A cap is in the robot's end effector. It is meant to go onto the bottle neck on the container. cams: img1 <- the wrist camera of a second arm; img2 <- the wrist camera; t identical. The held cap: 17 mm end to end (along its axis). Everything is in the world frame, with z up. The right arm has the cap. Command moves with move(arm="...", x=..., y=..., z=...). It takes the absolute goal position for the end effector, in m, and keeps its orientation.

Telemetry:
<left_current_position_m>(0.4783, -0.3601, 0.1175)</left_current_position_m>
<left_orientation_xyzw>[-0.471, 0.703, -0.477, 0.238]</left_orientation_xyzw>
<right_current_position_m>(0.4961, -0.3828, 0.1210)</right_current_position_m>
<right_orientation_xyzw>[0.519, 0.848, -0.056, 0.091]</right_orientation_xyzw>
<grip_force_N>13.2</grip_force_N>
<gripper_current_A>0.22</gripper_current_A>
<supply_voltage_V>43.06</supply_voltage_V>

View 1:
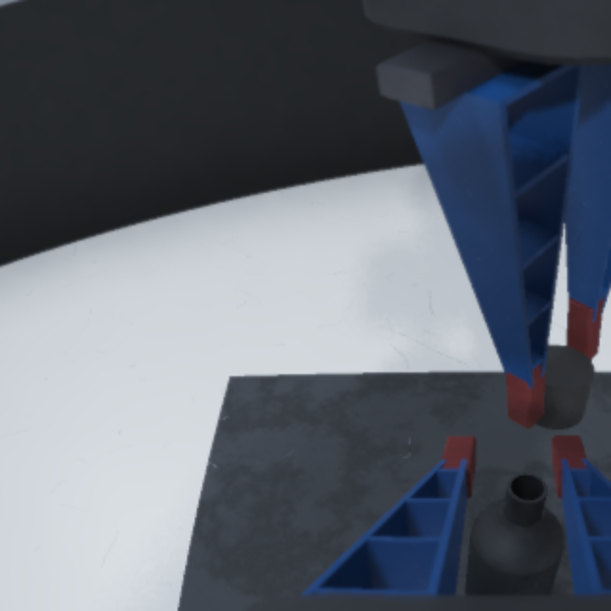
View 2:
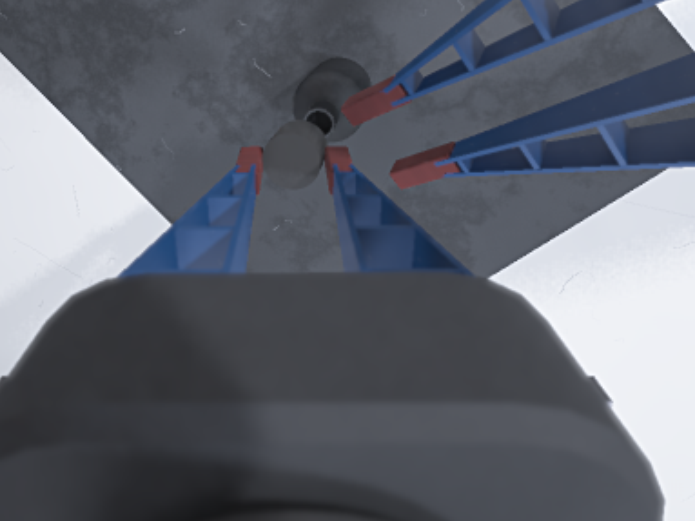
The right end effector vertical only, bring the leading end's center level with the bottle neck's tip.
move(arm="right", x=0.4961, y=-0.3828, z=0.0796)

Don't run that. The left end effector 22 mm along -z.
move(arm="left", x=0.4783, y=-0.3601, z=0.0955)
